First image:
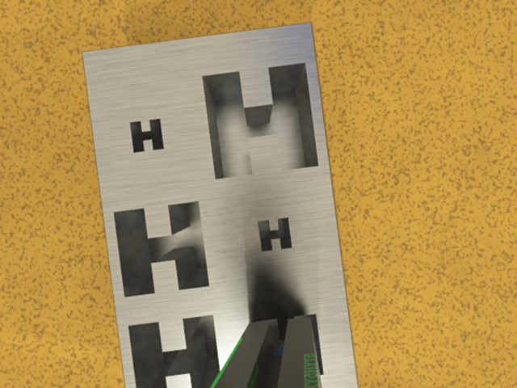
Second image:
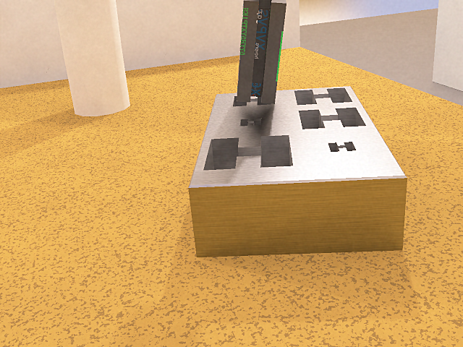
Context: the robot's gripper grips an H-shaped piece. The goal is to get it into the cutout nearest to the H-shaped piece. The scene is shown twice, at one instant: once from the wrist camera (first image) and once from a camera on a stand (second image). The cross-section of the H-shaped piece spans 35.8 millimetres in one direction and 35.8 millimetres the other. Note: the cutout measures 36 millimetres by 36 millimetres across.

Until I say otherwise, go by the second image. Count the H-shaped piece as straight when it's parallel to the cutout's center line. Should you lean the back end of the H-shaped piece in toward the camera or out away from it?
away
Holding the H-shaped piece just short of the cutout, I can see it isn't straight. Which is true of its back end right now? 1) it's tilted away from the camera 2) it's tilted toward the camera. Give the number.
2
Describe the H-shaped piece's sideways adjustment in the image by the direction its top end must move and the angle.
Left, 8°
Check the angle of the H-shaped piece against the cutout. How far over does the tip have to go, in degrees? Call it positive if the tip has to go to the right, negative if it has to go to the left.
+8°
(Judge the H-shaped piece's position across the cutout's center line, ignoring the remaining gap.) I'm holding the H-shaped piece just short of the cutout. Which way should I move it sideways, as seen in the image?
Left.
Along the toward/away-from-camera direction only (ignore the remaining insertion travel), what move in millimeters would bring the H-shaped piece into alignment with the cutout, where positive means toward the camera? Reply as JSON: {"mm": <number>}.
{"mm": -1.1}
